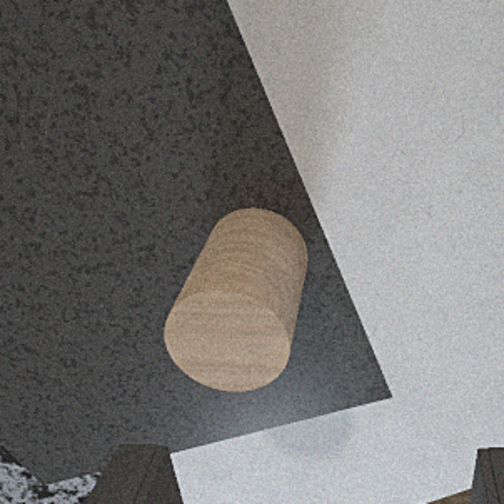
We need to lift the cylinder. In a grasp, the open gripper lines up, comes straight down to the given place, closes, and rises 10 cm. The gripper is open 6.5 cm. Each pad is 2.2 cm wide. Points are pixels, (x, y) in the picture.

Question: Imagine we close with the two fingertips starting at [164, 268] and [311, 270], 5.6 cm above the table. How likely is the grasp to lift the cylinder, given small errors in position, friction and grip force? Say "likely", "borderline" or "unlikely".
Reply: borderline
